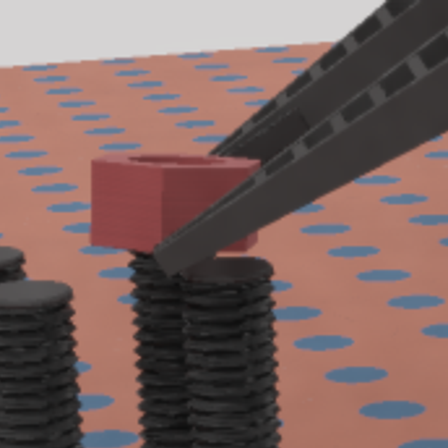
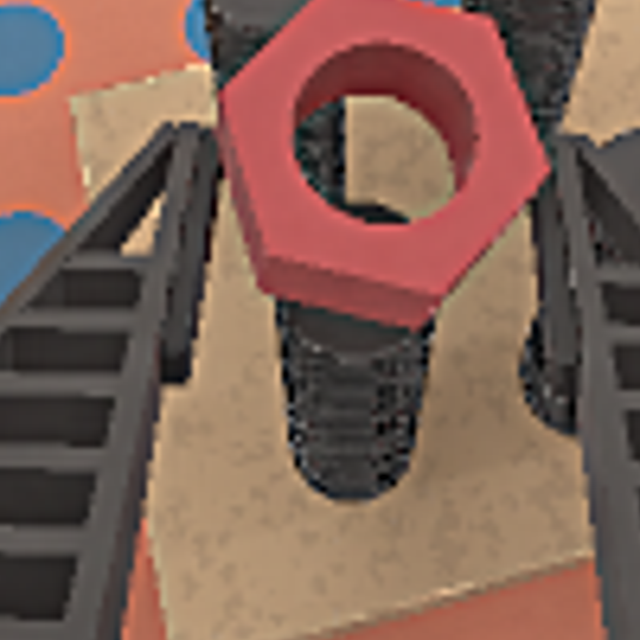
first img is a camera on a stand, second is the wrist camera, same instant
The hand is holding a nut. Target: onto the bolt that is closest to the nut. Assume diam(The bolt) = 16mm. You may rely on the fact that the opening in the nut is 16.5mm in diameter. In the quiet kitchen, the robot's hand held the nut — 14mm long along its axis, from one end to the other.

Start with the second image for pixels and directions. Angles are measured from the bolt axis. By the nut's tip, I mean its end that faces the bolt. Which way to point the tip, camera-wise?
Toward the camera.
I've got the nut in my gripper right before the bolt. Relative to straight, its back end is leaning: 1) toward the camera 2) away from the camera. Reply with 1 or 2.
1
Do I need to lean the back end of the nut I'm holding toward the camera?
No.
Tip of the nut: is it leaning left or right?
Left.
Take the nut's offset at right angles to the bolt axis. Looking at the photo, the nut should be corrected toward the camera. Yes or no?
Yes
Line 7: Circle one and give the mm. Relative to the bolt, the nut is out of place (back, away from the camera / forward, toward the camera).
Back, away from the camera, 8.3 mm
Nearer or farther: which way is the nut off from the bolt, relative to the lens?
Farther
